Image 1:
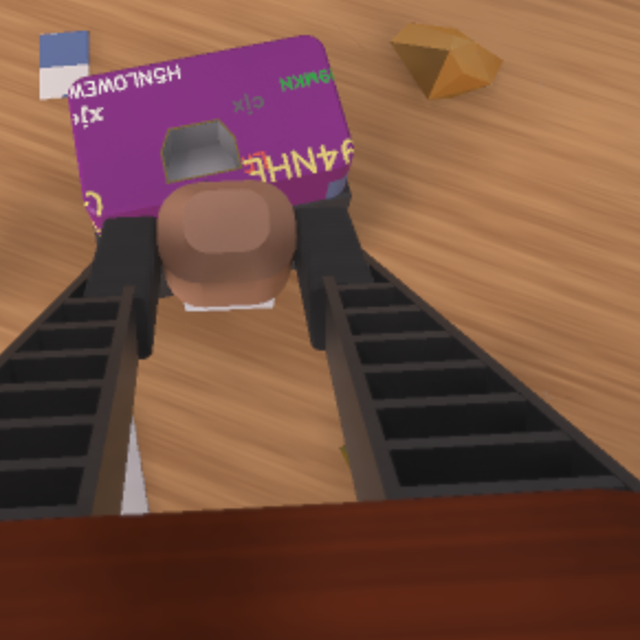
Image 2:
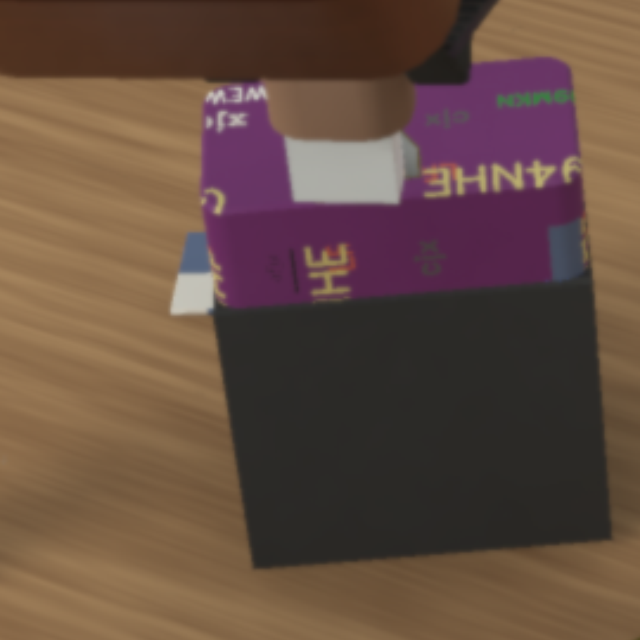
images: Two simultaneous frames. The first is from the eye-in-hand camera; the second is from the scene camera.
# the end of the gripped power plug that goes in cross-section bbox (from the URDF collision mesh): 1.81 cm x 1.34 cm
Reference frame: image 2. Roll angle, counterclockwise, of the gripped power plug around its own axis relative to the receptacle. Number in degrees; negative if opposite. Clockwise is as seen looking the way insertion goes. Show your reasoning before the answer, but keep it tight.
Across its lower end, its midline runs from x=300, y=177 to x=404, y=179
Matched to the receptacle, that would run from x=299, y=183 to x=404, y=173
So it's rolled about 9° clockwise
Final answer: -9

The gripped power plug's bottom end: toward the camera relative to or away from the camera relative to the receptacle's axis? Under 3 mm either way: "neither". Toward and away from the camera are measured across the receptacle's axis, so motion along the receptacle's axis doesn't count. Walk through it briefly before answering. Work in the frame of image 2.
Image 2: lower end at x=351, y=178, receptacle at x=367, y=157
Image 1: lower end at x=228, y=277, receptacle at x=199, y=149
Let g be the gap along the axis, d the offset away from image 2's camera, and s the offset to the right in image 2
s ≈ -3.1 mm
In image 2 it looks -3.2 mm out along the axis: 0.8 g + 0.6 d = -3.2
In image 1 it looks -27.6 mm out along the axis: 0.38 g + 0.91 d + 0.14 s = -27.6
Solving: g = 26.8 mm, d = -41.0 mm
Final answer: toward

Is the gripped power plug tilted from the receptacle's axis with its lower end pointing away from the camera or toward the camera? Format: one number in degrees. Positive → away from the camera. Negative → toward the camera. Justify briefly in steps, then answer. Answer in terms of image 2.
If it were straight, the gripped power plug would be seen about 53° from end-on
It's seen about 51° from end-on
Its top leans 53 - 51 = 2° toward the camera, so its lower end points away from the camera
Final answer: 2
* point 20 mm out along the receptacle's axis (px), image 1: x=195, y=117
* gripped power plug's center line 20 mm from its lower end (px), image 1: x=227, y=253
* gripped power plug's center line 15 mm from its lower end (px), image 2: x=343, y=109
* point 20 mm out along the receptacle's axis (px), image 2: x=356, y=70
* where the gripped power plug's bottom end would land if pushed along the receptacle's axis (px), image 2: x=367, y=299
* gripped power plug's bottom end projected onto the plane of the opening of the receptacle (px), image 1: x=229, y=307
